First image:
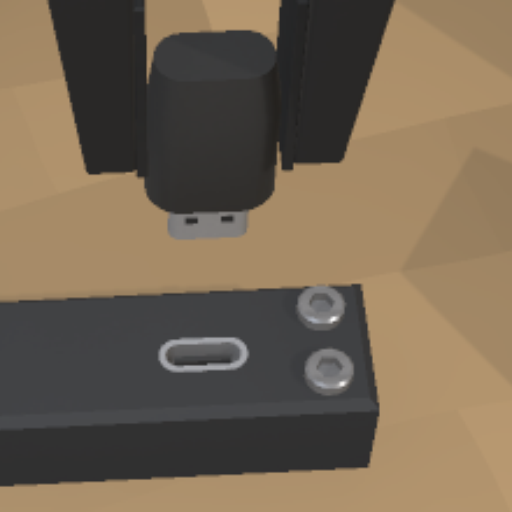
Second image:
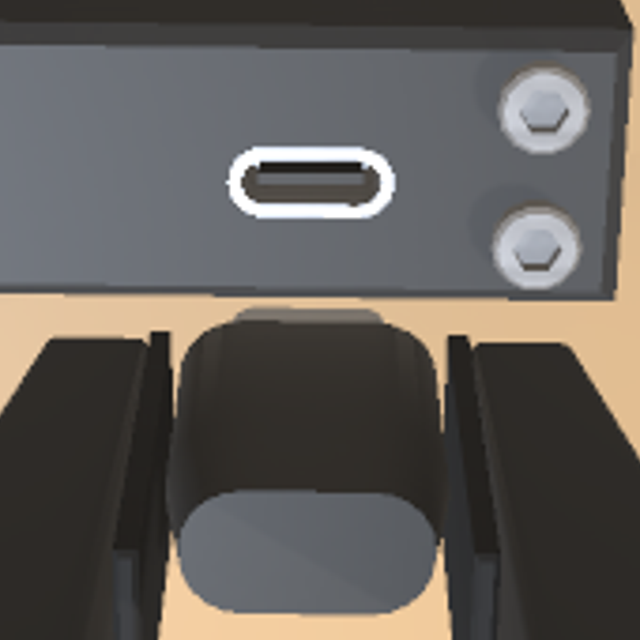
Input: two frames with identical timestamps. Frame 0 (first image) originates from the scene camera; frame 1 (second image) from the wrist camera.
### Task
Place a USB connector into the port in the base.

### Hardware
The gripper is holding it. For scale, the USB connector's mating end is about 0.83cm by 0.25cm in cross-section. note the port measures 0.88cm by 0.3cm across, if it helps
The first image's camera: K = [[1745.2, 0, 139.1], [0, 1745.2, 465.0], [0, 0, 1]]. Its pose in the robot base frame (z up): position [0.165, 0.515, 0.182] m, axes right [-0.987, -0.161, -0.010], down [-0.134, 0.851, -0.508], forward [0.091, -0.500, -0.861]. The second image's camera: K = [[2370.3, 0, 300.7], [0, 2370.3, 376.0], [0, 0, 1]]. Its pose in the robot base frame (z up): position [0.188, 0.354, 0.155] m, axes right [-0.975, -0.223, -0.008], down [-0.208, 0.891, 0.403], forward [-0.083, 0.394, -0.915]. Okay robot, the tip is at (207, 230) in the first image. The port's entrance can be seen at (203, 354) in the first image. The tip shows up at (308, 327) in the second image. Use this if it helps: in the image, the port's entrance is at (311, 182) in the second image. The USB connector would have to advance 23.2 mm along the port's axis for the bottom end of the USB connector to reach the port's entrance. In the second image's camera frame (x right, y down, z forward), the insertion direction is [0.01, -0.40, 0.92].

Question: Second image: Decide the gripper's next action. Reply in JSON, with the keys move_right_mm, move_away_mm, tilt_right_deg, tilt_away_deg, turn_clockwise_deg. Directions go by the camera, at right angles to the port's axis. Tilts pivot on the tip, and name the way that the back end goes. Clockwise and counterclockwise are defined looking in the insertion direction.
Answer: {"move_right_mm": 0.0, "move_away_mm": -0.2, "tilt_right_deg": 0, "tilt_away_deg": 0, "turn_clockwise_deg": 0}
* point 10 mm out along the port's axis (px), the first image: (205, 303)
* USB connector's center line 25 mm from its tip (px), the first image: (214, 61)
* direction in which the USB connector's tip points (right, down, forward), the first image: [0.01, 0.51, 0.86]
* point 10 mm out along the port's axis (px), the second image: (310, 238)
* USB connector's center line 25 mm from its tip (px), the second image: (307, 546)
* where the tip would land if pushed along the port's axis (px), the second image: (310, 185)
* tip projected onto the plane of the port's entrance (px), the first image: (203, 355)
